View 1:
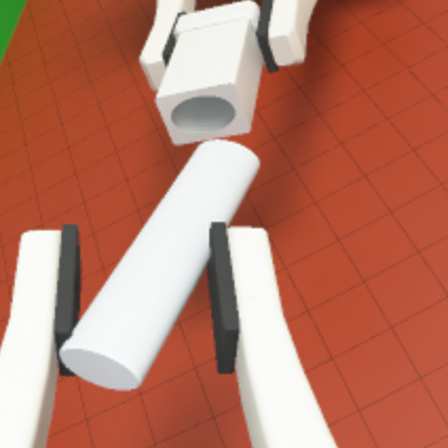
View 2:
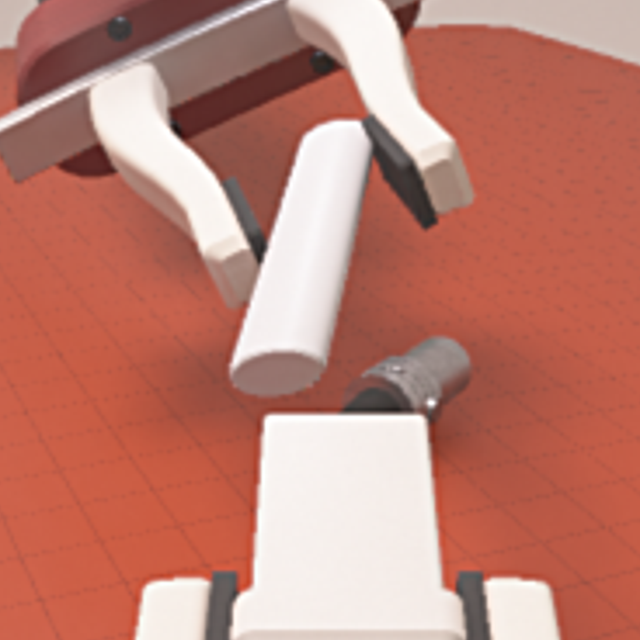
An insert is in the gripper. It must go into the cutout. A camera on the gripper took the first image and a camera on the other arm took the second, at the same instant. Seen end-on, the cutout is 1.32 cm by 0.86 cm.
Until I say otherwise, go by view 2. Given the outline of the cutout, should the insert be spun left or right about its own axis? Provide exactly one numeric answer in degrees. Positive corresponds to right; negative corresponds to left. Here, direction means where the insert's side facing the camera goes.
20
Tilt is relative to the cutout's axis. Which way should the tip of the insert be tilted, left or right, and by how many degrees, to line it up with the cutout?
Right, 8 degrees
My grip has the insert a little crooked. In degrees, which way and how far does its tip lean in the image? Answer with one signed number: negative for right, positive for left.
8°
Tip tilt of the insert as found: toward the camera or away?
As found, the tip is tilted 8° away from the camera.
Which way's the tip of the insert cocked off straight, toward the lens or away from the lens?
Away
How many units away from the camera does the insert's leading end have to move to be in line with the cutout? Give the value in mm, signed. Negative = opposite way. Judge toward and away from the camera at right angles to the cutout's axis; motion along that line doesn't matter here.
0.2
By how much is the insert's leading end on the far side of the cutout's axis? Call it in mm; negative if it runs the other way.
-0.2
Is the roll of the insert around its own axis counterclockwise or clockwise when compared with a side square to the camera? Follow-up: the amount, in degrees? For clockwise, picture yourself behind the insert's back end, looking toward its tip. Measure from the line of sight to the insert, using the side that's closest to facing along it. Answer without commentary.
clockwise, 34 deg
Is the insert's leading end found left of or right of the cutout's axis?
left
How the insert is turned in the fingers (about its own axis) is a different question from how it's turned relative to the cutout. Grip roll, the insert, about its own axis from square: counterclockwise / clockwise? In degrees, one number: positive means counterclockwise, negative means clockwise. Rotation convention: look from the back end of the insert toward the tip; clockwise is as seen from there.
-1
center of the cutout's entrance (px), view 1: (202, 114)
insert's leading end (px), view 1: (228, 157)
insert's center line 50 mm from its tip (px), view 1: (108, 353)
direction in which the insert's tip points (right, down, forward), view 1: [0.41, -0.56, 0.72]
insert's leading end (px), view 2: (275, 373)
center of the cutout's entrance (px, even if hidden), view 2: (345, 462)
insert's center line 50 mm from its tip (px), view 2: (336, 152)
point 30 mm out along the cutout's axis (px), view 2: (342, 317)
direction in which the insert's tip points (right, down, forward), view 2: [-0.14, 0.75, -0.65]
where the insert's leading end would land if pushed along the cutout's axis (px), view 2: (270, 458)
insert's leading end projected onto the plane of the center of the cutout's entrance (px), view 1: (239, 106)
